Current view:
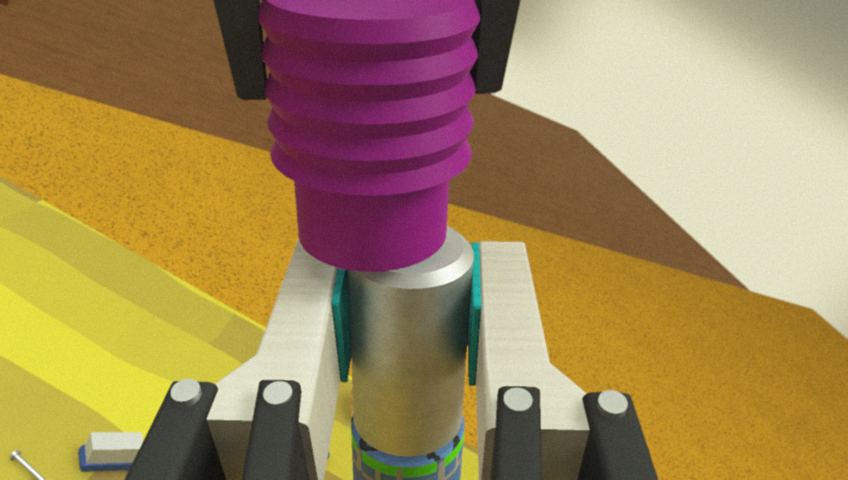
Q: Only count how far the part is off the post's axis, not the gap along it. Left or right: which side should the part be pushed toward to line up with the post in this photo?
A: right
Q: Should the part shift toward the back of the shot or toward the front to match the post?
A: Toward the front
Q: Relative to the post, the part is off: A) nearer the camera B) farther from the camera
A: B
